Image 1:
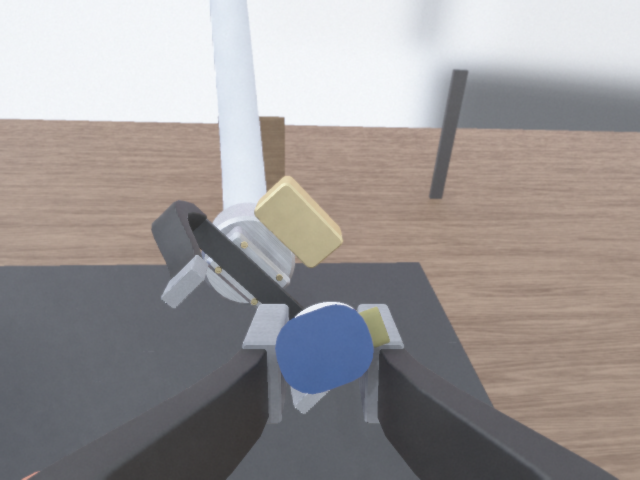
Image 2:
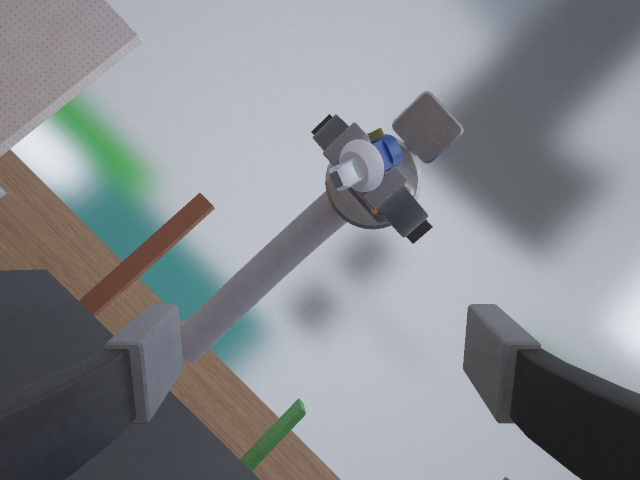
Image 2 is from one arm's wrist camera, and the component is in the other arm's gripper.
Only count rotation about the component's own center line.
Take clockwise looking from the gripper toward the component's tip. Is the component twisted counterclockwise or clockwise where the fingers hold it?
Counterclockwise

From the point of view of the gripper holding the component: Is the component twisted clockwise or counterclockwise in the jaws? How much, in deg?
Counterclockwise, 20°

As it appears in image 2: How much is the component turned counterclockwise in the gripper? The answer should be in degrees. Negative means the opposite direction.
-20

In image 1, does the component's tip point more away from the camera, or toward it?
Away

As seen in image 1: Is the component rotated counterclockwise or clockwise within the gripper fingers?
Counterclockwise
